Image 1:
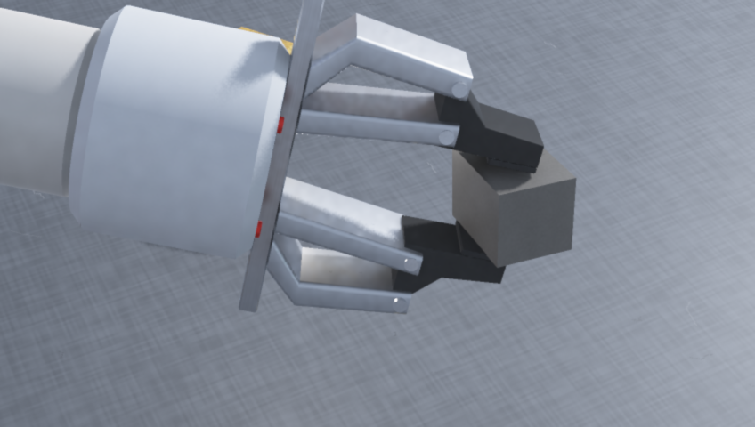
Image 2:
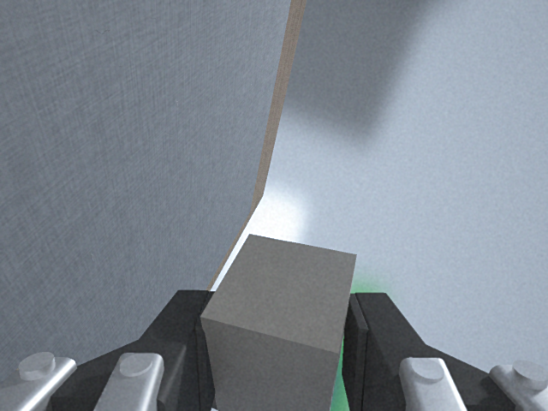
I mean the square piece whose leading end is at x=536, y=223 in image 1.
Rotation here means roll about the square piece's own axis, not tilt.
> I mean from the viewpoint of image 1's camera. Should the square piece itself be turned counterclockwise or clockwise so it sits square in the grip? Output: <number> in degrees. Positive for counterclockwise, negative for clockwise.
-16.0
